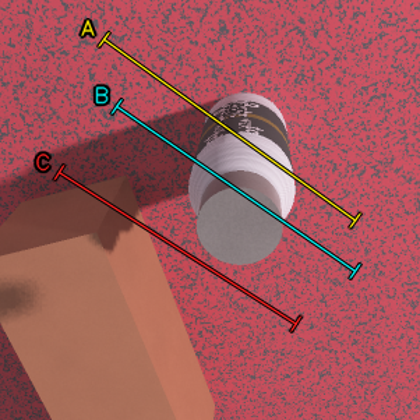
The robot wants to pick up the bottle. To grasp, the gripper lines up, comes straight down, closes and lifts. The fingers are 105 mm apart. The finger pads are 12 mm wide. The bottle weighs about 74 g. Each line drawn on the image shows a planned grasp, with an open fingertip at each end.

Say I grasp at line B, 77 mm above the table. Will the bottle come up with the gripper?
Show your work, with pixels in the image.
Open fingertips: (116, 106) and (355, 271)
Way in: clear.
The fingers overlap it by 22 mm from their tips.
Width at the pads: 31 mm
Once gripped, the pads press on it about 25° from head-on.
Weight: about 74 g
Center of mass: (243, 167), 2 mm horizontally from the middle of where it's gripped
The pads can hold that.
Answer: Yes.
